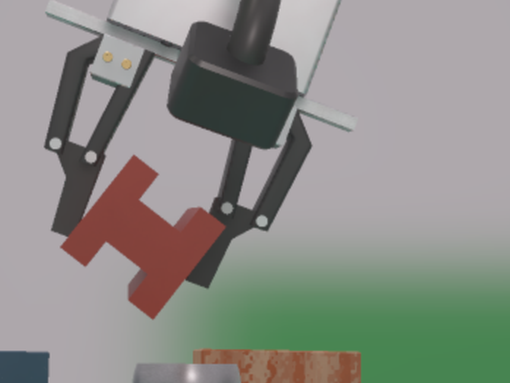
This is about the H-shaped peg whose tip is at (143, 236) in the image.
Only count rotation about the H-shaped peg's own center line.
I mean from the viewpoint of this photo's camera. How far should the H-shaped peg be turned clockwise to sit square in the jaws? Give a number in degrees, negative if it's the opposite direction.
-18
